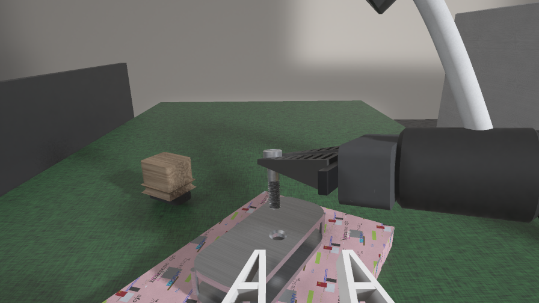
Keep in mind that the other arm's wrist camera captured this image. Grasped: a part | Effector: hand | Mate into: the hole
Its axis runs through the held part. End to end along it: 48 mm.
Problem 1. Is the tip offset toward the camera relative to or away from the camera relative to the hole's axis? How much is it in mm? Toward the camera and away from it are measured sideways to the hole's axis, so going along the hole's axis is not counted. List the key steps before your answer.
Tip at (274, 207), hole at (278, 234)
Gap along the axis ≈ 27.2 mm
Pushed straight in, it lands at (274, 236)
Its miss has a component of 1.3 px toward the camera
Scale that way ≈ 0.67 px/mm
Offset = 1.3 / 0.67 = 1.9 mm
=> Toward, 1.9 mm

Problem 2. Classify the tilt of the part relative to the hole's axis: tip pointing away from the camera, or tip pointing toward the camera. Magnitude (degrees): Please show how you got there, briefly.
Tip at (274, 207)
30 mm back along its center line: (273, 171)
If it were straight, that would be at (274, 174)
The difference has a component of 3.3 px away from the camera
At about 0.48 px/mm, that's 3.3 / 0.48 = 6.9 mm
Its upper end leans asin(6.9 / 30) = 13° that way, so its tip points toward the camera
=> Toward, 13°

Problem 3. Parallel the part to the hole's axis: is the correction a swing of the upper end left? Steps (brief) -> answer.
Tip at (274, 207)
30 mm back along its center line: (273, 171)
If it were straight, that would be at (274, 174)
The difference has a component of 1.5 px left
At about 1.25 px/mm, that's 1.5 / 1.25 = 1.2 mm
Its upper end leans asin(1.2 / 30) = 2° that way, so its tip points right
=> No
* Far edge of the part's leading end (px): (274, 206)
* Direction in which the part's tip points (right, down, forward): [0.04, 0.99, 0.10]
